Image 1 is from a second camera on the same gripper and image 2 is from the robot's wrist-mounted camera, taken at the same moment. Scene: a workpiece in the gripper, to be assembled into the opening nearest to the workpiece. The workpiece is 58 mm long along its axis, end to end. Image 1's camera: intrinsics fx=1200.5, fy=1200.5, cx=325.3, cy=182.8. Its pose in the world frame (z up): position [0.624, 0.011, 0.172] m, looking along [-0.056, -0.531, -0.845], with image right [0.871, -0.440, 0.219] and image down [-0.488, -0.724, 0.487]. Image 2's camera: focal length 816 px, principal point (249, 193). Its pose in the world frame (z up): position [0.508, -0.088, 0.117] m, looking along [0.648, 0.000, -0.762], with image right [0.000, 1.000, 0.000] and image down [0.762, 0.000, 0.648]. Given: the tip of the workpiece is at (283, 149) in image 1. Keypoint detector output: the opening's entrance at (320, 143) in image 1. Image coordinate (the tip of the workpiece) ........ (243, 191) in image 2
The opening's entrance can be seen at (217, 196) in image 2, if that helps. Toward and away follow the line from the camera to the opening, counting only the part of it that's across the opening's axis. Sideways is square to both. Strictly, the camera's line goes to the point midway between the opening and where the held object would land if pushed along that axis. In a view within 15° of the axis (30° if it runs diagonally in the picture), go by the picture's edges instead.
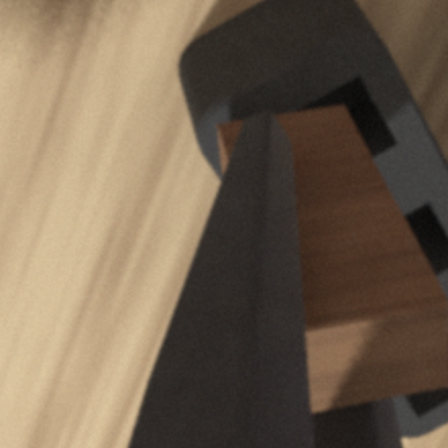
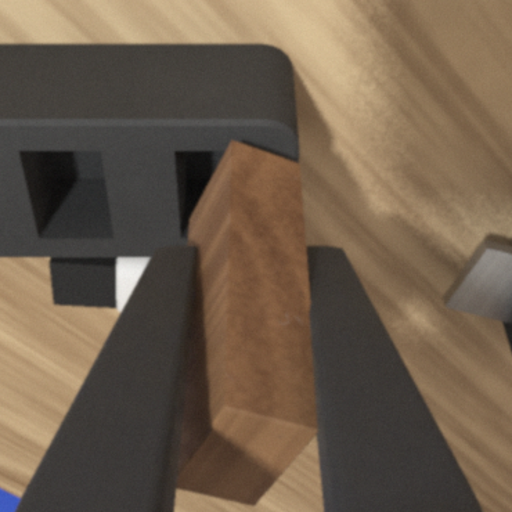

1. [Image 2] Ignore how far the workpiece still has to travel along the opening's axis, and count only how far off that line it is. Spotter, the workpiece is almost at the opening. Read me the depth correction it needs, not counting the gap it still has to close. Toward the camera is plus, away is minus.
-5.9 mm

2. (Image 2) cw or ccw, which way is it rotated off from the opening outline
cw

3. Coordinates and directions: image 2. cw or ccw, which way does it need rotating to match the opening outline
ccw

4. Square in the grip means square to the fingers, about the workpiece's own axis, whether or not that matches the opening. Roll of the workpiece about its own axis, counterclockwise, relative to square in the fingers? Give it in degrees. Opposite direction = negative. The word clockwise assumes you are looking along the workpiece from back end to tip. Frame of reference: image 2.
-24

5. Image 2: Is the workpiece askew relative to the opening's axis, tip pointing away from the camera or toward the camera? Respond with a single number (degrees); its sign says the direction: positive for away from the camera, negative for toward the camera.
0

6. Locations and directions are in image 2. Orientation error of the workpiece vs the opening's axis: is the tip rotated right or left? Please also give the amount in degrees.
0 deg

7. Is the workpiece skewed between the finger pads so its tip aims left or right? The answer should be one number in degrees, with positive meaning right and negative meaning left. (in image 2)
0

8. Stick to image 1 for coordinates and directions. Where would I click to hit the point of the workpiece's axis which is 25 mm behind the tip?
(314, 227)

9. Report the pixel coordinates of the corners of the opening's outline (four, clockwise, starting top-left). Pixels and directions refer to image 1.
(240, 142), (359, 74), (398, 144), (282, 208)

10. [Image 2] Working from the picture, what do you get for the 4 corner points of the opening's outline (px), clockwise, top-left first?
(174, 150), (256, 150), (256, 238), (180, 238)

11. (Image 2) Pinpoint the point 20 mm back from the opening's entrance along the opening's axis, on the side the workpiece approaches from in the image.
(213, 267)

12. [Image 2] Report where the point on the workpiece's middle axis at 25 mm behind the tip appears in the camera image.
(242, 286)

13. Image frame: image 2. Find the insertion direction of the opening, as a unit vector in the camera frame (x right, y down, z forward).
[0.00, -0.65, 0.76]

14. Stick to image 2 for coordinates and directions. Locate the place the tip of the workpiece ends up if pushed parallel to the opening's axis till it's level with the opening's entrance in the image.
(243, 174)

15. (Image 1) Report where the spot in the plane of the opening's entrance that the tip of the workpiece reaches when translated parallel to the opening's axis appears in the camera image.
(277, 136)
